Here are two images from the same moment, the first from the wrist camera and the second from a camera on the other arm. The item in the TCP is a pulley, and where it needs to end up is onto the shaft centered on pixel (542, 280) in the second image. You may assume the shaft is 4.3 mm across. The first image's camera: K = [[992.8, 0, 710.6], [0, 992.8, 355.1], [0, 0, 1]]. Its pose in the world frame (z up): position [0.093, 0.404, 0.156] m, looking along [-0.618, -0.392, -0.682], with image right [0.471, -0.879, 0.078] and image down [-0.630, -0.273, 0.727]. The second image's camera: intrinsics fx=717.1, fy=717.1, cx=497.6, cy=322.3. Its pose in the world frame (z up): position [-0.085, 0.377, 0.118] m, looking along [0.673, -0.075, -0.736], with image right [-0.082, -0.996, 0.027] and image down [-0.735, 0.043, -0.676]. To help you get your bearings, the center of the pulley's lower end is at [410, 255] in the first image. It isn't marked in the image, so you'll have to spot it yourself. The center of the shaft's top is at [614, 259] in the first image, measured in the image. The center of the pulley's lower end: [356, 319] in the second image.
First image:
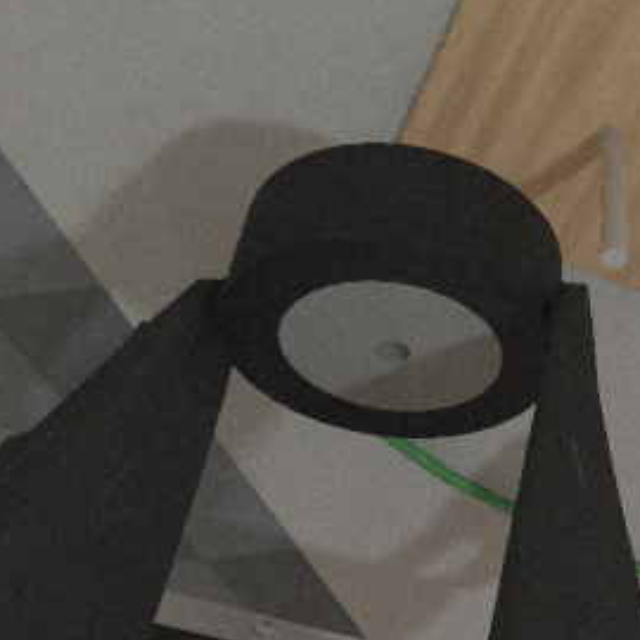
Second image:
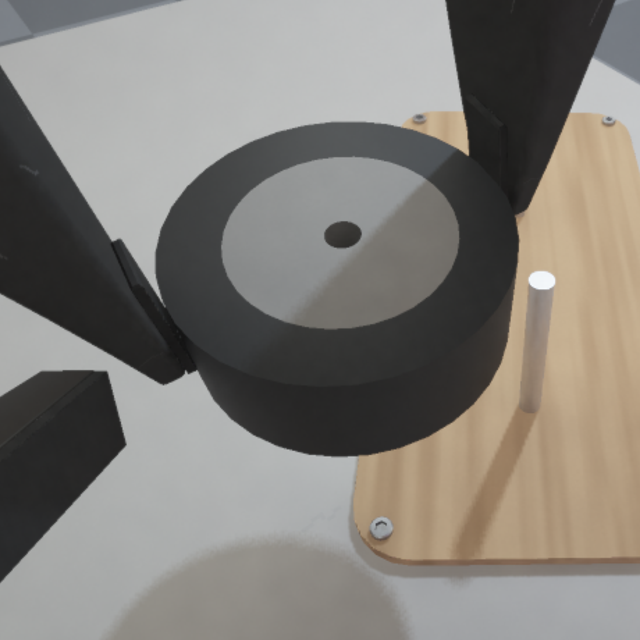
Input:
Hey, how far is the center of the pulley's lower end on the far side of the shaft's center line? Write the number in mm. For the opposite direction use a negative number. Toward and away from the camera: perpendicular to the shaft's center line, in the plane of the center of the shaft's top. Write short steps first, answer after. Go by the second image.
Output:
The second image: leading end at [356, 319], shaft at [542, 280]
The first image: leading end at [410, 255], shaft at [614, 259]
Let g be the gap along the axis, d the offset away from the second image's camera, and s the offset to the right in the second image
s ≈ -29.0 mm
In the second image it looks -8.4 mm out along the axis: 0.72 g + 0.68 d + 0.12 s = -8.4
In the first image it looks -0.8 mm out along the axis: 0.66 g - 0.68 d + 0.33 s = -0.8
Solving: g = 2.8 mm, d = -10.2 mm
Final answer: -10.2
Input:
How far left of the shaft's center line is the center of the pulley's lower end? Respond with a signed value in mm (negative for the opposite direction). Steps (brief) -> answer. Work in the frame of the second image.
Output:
Leading end at [356, 319], shaft at [542, 280]
Gap along the axis ≈ 2.8 mm
Pushed straight on, it lands at [358, 332]
Its miss has a component of 184.5 px left
Scale that way ≈ 6.37 px/mm
Offset = 184.5 / 6.37 = 29.0 mm
Final answer: 29.0
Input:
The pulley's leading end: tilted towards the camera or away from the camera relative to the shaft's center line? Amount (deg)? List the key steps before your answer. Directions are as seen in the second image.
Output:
Leading end at [356, 319]
10 mm back along its center line: [349, 276]
If it were straight, that would be at [347, 270]
The difference has a component of 5.5 px towards the camera
At about 5.04 px/mm, that's 5.5 / 5.04 = 1.1 mm
Its back end leans asin(1.1 / 10) = 6° that way, so its leading end points away from the camera
Final answer: away, 6°
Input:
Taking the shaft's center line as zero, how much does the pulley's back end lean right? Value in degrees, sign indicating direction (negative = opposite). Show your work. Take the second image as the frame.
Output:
Leading end at [356, 319]
10 mm back along its center line: [349, 276]
If it were straight, that would be at [347, 270]
The difference has a component of 2.2 px right
At about 7.34 px/mm, that's 2.2 / 7.34 = 0.3 mm
Its back end leans asin(0.3 / 10) = 2° that way, so its leading end points left
Final answer: 2
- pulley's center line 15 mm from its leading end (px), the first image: [396, 333]
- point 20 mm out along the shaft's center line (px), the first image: [615, 350]
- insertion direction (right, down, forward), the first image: [-0.08, -0.73, 0.68]
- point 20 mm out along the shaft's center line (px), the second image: [552, 179]
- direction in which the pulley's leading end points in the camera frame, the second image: [-0.06, 0.59, 0.80]
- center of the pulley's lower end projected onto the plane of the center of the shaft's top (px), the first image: [412, 243]
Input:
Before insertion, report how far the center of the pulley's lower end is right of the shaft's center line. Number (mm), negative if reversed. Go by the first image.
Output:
-30.7
